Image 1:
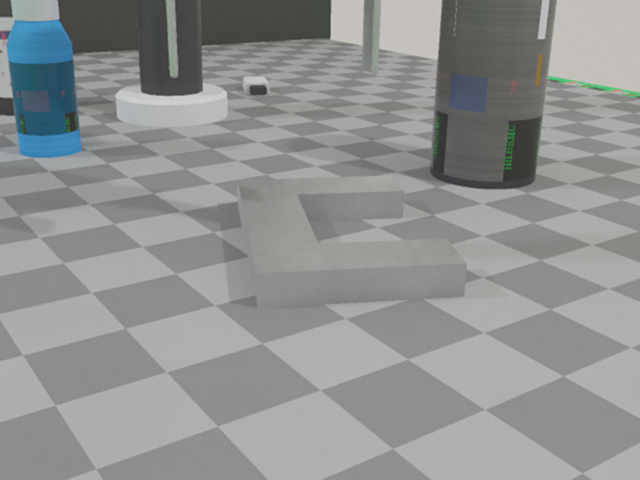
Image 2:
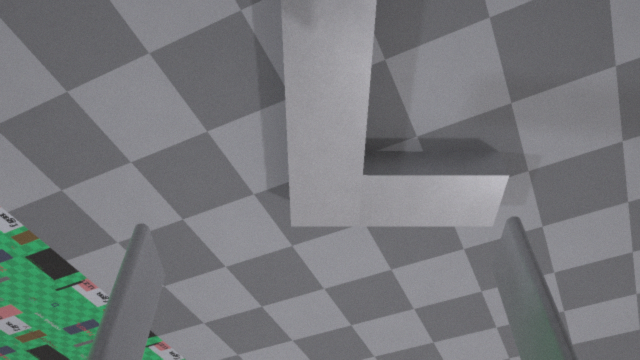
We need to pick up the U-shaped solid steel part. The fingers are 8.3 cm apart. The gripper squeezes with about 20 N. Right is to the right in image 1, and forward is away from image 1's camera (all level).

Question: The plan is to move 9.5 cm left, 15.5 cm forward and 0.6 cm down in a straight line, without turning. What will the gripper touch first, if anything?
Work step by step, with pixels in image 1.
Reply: Path of the gripper's tip: (274, 72) to (135, 39)
Height above the table: 8.3 cm to 7.7 cm
Nothing is in the way.
Answer: Nothing
